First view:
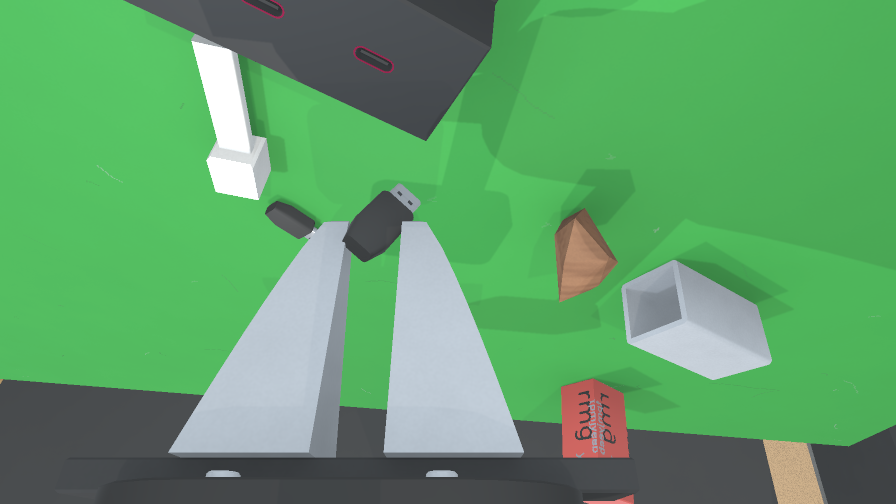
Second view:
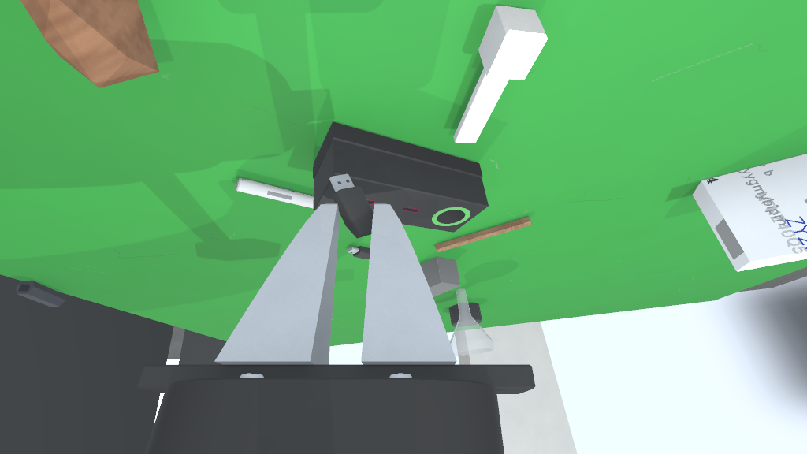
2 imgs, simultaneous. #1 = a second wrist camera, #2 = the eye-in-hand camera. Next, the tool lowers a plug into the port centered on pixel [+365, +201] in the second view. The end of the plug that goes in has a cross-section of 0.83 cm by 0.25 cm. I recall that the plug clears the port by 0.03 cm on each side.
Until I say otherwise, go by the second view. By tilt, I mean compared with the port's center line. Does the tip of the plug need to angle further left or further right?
Further right

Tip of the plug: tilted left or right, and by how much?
Left by 22.3°

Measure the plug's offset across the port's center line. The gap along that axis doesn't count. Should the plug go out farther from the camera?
Yes

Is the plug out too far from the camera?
No

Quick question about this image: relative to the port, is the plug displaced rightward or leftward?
It's displaced leftward.

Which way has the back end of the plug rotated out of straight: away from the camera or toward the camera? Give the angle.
Away from the camera, 11.0°

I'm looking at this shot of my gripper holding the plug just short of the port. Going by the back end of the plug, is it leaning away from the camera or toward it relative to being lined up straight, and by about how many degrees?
Away from the camera, 11.0°

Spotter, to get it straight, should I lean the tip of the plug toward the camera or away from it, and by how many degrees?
Away from the camera, 11.0°

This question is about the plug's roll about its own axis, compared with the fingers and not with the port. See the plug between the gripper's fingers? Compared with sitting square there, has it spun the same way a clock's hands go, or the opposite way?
It has spun the same way as a clock's hands, by 34.1°.

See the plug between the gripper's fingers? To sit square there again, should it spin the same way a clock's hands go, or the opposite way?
It should spin the opposite way to a clock's hands, by 34.1°.
